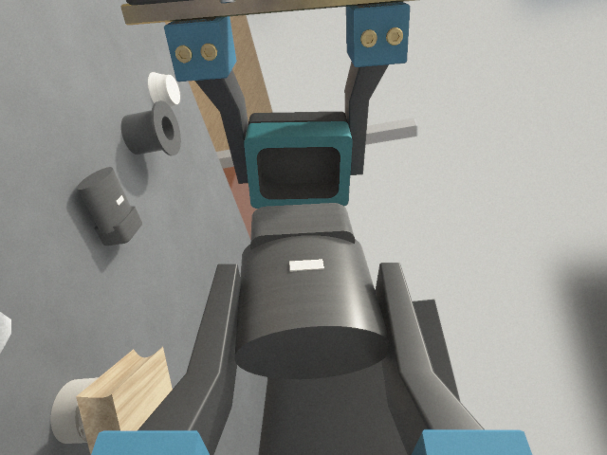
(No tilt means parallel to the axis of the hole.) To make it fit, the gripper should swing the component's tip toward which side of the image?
Right

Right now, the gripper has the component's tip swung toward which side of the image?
Left

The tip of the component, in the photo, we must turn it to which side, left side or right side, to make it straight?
right

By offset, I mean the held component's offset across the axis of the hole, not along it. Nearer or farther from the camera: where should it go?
nearer
